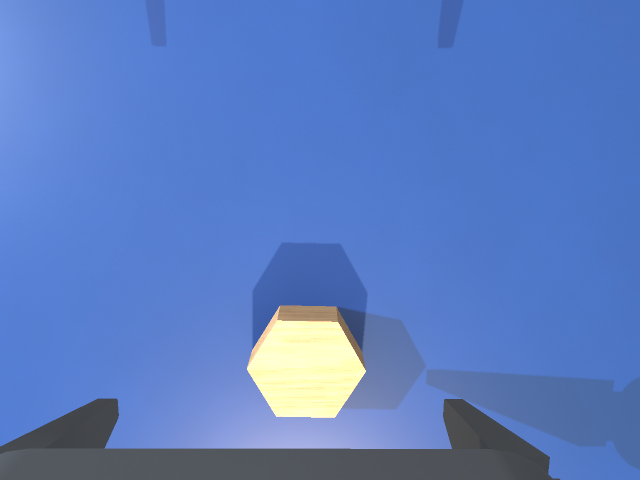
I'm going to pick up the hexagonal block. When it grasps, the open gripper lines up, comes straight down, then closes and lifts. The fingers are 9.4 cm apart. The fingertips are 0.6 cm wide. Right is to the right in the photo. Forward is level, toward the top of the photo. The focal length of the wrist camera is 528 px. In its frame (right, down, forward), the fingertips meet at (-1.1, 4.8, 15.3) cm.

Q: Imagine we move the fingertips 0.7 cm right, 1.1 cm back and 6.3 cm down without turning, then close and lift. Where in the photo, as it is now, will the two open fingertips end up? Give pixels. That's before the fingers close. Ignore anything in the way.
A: (194, 350) and (423, 351)

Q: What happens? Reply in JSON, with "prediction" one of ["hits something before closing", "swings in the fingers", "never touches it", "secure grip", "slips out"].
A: {"prediction": "secure grip"}

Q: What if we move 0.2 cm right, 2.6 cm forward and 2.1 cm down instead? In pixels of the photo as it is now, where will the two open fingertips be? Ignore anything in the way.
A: (141, 297) and (437, 298)

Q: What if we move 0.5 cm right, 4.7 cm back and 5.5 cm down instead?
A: (189, 443) and (419, 443)

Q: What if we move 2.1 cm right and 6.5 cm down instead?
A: (227, 325) and (457, 325)

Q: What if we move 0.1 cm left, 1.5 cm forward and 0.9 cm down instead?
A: (121, 345) and (434, 345)

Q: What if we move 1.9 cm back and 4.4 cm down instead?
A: (165, 392) and (413, 392)

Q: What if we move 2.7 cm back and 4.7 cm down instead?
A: (168, 408) and (411, 408)

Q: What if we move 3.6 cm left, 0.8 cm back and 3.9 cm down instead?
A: (61, 372) and (319, 373)
